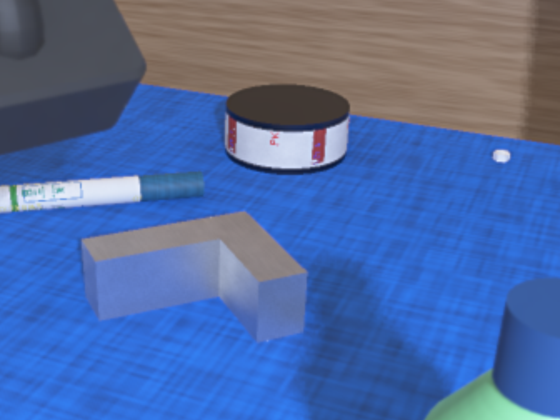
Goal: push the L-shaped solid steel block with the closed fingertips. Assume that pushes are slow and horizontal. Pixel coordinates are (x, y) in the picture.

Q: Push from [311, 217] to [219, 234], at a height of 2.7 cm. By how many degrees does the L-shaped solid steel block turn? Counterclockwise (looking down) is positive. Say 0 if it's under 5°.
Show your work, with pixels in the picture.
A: In the picture, it goes mostly left.
The center of mass is at [203, 271]. Projected to the push's height, it's at [203, 252].
The push's line passes above the center of mass.
Pushing left, above the center of mass, turns it counterclockwise.
Answer: 19
